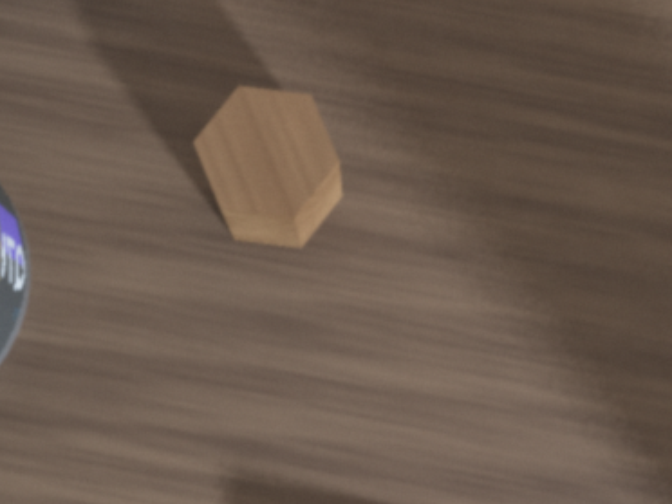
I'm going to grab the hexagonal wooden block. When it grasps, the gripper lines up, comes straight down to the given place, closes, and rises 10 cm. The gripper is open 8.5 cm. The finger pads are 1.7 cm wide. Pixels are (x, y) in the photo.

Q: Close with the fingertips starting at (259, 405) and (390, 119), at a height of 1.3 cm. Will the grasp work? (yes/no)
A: no
